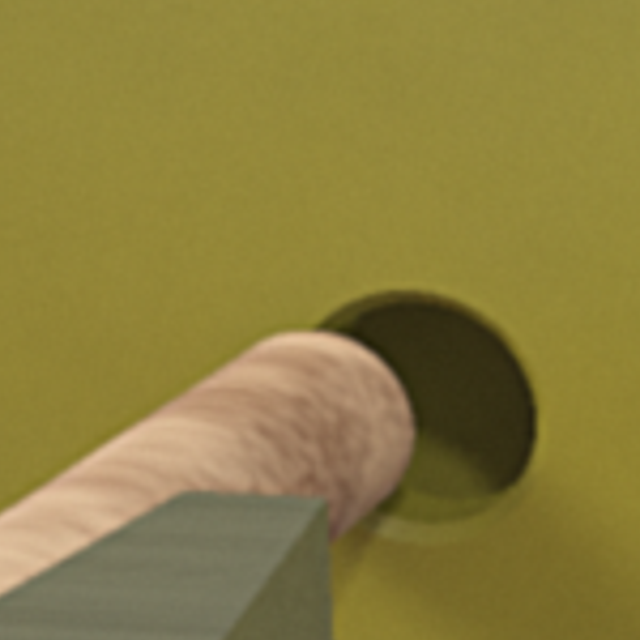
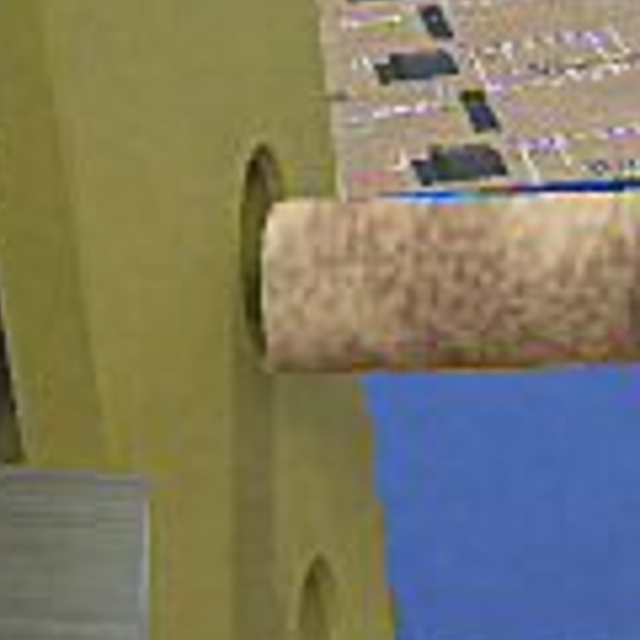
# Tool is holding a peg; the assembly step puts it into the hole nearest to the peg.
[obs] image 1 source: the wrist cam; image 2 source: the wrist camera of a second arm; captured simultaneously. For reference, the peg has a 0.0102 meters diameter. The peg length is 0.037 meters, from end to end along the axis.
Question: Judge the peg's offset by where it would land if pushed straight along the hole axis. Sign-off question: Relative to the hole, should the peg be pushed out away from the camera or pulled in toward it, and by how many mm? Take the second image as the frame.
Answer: Out away from the camera, 4.2 mm
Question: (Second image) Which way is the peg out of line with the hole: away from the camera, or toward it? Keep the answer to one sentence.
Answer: It is out of line toward the camera.
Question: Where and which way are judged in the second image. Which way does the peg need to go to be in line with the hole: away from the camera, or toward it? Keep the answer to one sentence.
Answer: It needs to go away from the camera.
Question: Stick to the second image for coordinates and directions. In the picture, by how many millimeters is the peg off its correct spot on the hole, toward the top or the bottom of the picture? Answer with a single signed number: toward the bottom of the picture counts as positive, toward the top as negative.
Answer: +1.8 mm
